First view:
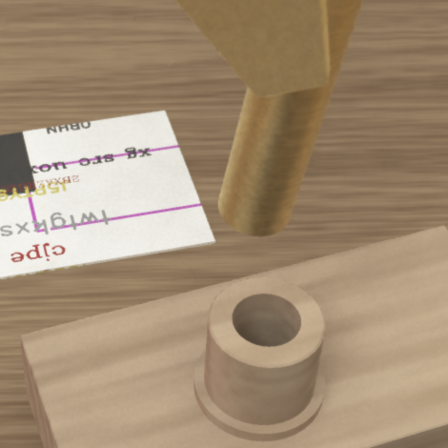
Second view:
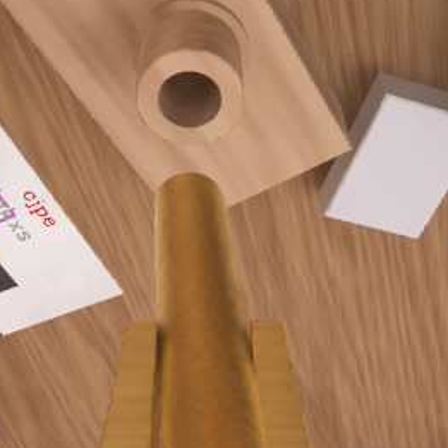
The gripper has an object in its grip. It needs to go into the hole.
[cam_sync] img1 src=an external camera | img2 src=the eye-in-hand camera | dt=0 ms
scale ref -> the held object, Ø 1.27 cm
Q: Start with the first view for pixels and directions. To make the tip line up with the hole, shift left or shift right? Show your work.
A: Tip at (254, 208), hole at (266, 319)
Gap along the axis ≈ 29.1 mm
Pushed straight in, it lands at (243, 316)
Its miss has a component of 23.1 px left
Scale that way ≈ 5.27 px/mm
Offset = 23.1 / 5.27 = 4.4 mm
Answer: right
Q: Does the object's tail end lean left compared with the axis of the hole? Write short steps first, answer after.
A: Tip at (254, 208)
20 mm back along its center line: (278, 127)
If it were straight, that would be at (263, 119)
The difference has a component of 16.0 px right
At about 6.29 px/mm, that's 16.0 / 6.29 = 2.5 mm
Its tail end leans asin(2.5 / 20) = 7° that way, so its tip points left
Answer: no
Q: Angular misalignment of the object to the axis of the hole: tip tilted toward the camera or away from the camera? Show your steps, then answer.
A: If it were straight, the object would be seen about 46° from end-on
It's seen about 42° from end-on
Its tail end leans 46 - 42 = 4° toward the camera, so its tip points away from the camera
Answer: away
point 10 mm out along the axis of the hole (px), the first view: (270, 284)
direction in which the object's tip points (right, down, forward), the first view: [-0.10, 0.64, 0.77]
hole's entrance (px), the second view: (189, 100)
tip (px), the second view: (188, 203)
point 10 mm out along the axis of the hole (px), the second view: (189, 126)
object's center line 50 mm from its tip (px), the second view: (208, 396)
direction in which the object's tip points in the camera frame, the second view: [-0.07, -0.54, 0.84]
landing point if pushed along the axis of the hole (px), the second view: (190, 118)
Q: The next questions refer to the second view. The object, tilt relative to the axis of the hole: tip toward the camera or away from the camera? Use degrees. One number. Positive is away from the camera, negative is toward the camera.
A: 8
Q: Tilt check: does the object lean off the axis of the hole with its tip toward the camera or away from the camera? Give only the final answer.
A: away
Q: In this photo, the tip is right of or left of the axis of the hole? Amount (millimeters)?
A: right, 0.4 mm
